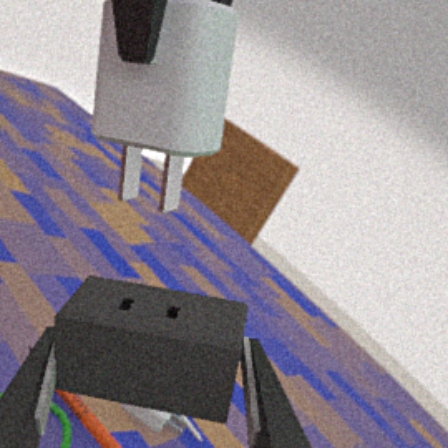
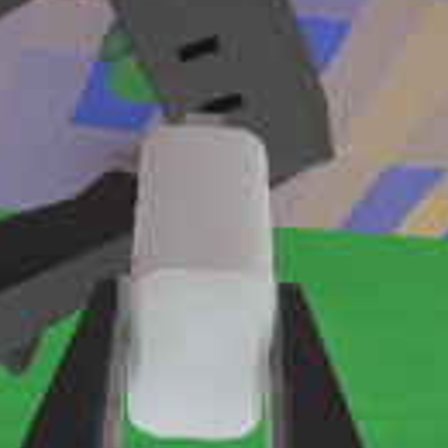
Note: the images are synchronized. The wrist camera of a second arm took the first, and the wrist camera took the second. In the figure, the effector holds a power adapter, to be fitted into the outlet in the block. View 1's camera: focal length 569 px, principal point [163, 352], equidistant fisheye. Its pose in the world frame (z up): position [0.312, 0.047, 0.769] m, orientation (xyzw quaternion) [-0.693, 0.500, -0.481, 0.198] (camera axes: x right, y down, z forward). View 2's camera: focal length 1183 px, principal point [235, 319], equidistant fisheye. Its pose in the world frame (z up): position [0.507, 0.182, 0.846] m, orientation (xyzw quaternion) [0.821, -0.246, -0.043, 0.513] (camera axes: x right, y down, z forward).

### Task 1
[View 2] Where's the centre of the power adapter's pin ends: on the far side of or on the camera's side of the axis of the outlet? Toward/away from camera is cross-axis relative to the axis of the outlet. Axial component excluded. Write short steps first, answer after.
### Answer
View 2: tip at [201, 148], outlet at [210, 78]
View 1: tip at [147, 205], outlet at [149, 307]
Let g be the gap along the axis, d the offset away from view 2's camera, and s the offset to the right in view 2
s ≈ -1.2 mm
In view 2 it looks 11.6 mm out along the axis: 0.5 g + 0.86 d = 11.6
In view 1 it looks 25.5 mm out along the axis: 0.9 g - 0.23 d + 0.37 s = 25.5
Solving: g = 28.1 mm, d = -2.8 mm
Answer: camera's side

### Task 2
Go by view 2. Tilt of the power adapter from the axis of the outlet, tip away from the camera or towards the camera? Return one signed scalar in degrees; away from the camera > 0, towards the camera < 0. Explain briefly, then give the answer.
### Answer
If it were straight, the power adapter would be seen about 34° from end-on
It's seen about 34° from end-on
Its tail end leans 34 - 34 = 0°
Answer: 0

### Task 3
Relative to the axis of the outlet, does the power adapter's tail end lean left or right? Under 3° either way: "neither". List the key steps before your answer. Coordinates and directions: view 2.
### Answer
Tip at [201, 148]
50 mm back along its center line: [198, 363]
If it were straight, that would be at [193, 362]
The difference has a component of 4.9 px right
At about 7.66 px/mm, that's 4.9 / 7.66 = 0.6 mm
Its tail end leans asin(0.6 / 50) = 1° that way, so its tip points left
Answer: neither

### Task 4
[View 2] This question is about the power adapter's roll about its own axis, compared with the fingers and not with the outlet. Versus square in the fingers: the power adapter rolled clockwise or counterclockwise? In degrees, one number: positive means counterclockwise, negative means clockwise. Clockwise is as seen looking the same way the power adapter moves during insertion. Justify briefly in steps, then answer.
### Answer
Across its tip, its midline runs from [182, 147] to [220, 149]
Square in the fingers, that would run from [182, 148] to [220, 149]
So it's rolled about 2° clockwise
Answer: -2

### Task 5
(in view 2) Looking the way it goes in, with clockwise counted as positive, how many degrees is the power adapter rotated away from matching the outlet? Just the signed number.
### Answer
+24

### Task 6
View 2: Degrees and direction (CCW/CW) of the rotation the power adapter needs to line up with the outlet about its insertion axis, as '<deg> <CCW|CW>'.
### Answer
24 CCW

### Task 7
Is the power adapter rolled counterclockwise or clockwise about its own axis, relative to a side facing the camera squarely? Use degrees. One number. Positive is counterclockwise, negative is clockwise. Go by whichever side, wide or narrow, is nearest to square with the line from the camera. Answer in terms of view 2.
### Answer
-2
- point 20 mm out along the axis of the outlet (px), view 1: [156, 237]
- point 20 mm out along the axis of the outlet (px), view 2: [208, 137]
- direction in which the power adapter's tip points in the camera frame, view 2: [-0.01, -0.67, 0.74]
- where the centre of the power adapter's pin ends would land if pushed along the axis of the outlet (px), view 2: [204, 64]
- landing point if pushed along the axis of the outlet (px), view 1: [138, 305]

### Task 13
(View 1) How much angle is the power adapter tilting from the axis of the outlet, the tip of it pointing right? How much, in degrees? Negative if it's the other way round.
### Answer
0
